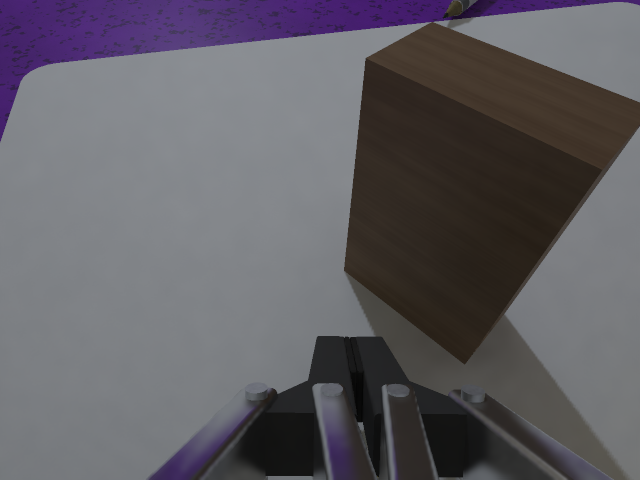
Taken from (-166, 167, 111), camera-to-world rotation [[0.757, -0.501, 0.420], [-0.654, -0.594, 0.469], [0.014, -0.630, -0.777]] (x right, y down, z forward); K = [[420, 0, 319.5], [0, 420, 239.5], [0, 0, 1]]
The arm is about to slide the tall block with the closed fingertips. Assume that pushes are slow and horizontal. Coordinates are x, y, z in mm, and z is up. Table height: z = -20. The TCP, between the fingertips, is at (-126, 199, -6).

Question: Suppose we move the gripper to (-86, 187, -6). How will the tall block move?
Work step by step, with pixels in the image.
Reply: The push goes from (349, 358) to (465, 308).
In the image, it goes mostly right.
The center of mass is at (450, 214). Projected to the push's height, it's at (429, 269).
The push's line passes below the center of mass.
Pushing right, below the center of mass, turns it counterclockwise.
Answer: It slides, and turns counterclockwise by about 30° (seen from above).
